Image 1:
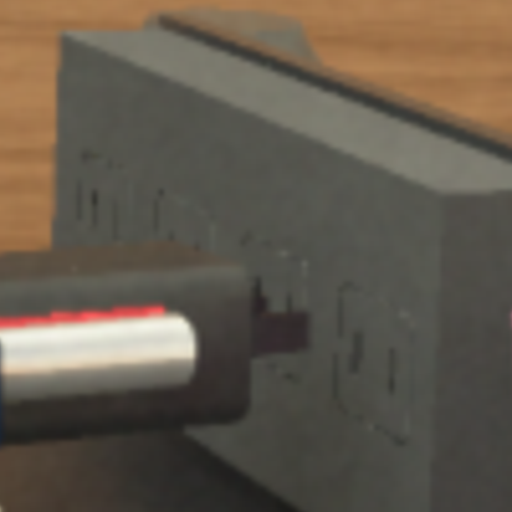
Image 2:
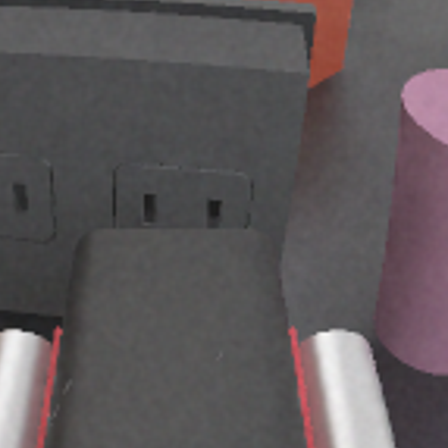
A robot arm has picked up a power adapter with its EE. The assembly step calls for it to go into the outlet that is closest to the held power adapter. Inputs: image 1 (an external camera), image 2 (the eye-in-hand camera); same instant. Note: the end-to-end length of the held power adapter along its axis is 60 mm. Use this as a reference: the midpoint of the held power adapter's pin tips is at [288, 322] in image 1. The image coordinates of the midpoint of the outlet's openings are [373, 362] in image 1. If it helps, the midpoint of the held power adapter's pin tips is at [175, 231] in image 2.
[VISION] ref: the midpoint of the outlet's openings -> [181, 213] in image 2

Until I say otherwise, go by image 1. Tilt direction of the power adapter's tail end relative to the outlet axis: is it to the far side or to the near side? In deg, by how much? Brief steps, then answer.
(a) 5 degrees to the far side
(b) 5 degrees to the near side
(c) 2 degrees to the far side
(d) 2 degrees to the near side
Tip at [288, 322]
10 mm back along its center line: [234, 327]
If it were straight, that would be at [231, 326]
The difference has a component of 2.2 px to the near side
At about 2.57 px/mm, that's 2.2 / 2.57 = 0.9 mm
Its tail end leans asin(0.9 / 10) = 5° that way, so its tip points to the far side
Answer: b
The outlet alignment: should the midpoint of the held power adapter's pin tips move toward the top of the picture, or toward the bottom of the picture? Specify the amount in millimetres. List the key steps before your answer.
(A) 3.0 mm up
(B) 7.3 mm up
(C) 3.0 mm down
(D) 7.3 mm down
Tip at [288, 322], outlet at [373, 362]
Gap along the axis ≈ 15.7 mm
Pushed straight in, it lands at [375, 316]
Its miss has a component of 45.1 px toward the top of the picture
Scale that way ≈ 6.22 px/mm
Offset = 45.1 / 6.22 = 7.3 mm
Answer: D
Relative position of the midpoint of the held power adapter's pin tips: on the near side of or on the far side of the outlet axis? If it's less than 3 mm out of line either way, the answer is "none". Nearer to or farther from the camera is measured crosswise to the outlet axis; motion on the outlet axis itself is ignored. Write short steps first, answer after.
Image 1: tip at [288, 322], outlet at [373, 362]
Image 2: tip at [175, 231], outlet at [181, 213]
Let g be the gap along the axis, d the offset away from image 1's camera, and s the offset downward in image 1
s ≈ -7.3 mm
In image 1 it looks 13.1 mm out along the axis: 0.89 g + 0.45 d = 13.1
In image 2 it looks -0.5 mm across the axis (right is positive): -0.94 d + 0.33 s = -0.5
Solving: g = 15.7 mm, d = -2.0 mm
Answer: none
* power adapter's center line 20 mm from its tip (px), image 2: [175, 311]
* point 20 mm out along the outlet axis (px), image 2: [171, 280]
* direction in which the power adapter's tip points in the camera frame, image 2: [0.00, -0.58, 0.82]
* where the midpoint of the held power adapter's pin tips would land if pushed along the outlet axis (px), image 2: [182, 181]
